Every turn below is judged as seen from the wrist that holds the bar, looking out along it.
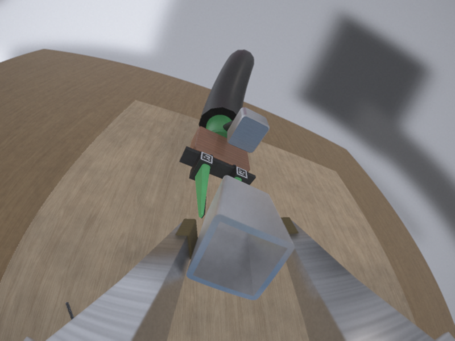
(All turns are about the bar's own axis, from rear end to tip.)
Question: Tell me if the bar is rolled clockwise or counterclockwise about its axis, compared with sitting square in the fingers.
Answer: clockwise
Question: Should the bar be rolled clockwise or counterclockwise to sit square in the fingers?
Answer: counterclockwise
